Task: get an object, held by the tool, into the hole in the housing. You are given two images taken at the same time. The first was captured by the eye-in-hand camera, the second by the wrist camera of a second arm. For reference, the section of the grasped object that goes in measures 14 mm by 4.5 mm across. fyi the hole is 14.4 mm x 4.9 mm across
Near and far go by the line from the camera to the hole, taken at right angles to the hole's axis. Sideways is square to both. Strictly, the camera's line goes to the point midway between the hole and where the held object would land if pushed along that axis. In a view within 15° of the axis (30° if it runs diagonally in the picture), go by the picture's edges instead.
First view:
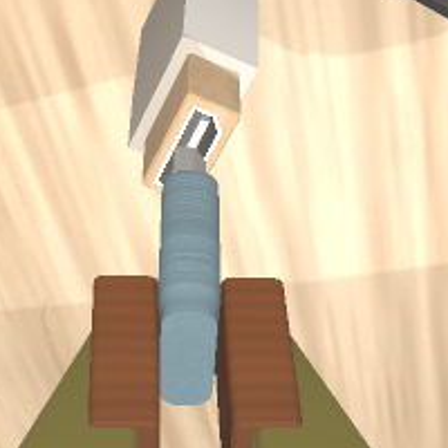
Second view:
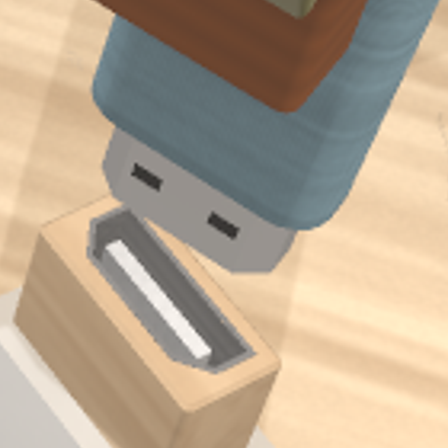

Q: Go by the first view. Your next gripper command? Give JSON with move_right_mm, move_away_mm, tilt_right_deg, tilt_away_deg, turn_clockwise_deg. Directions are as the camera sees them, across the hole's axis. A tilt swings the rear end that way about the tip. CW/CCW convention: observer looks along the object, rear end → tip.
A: {"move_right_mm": 0.0, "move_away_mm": 0.0, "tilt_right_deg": -1, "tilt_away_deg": 2, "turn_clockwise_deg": 22}

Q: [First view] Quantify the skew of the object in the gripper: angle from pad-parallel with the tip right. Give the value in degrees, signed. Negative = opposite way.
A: 2

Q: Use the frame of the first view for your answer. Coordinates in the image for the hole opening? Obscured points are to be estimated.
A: x=190, y=152

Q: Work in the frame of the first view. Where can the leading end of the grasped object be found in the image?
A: x=189, y=186

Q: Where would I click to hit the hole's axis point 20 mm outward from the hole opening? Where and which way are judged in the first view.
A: x=188, y=232

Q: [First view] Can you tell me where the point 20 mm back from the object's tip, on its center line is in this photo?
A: x=188, y=270

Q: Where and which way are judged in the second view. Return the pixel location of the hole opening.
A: x=160, y=292

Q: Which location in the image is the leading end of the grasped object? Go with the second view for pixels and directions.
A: x=187, y=217

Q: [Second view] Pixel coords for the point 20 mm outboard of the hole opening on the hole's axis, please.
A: x=221, y=120

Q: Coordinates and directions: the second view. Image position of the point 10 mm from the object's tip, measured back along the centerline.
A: x=221, y=131

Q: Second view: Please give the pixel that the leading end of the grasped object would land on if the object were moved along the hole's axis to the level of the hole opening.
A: x=160, y=291

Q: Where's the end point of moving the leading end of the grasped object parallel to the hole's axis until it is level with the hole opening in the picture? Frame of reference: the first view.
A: x=189, y=151
